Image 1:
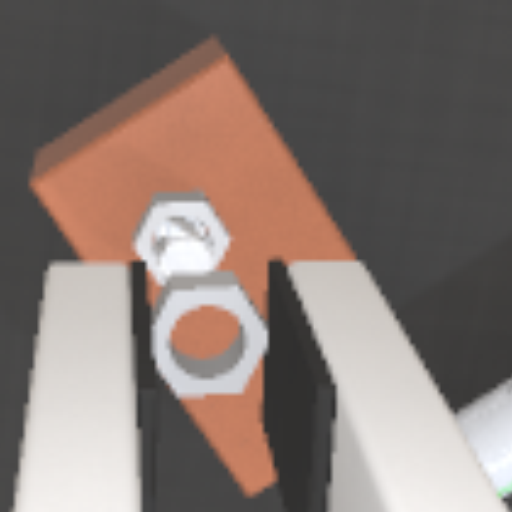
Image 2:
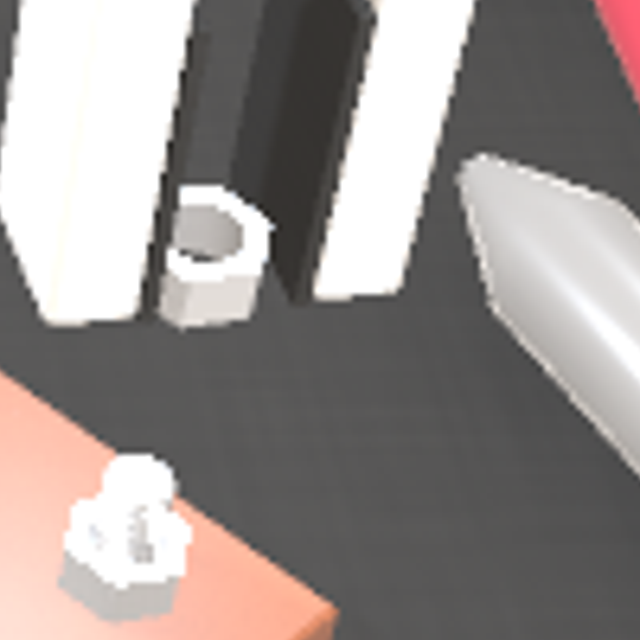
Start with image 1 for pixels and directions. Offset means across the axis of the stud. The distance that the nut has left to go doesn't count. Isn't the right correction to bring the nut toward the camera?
No
